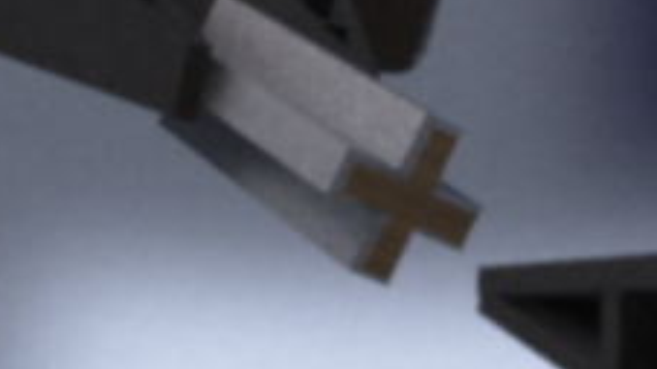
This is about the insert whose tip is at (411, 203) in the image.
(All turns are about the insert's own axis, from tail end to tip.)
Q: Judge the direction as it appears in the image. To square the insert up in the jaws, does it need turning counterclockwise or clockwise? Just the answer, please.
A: counterclockwise
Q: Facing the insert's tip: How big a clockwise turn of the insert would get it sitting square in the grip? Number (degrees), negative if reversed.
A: -14
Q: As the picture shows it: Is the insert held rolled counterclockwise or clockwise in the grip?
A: clockwise
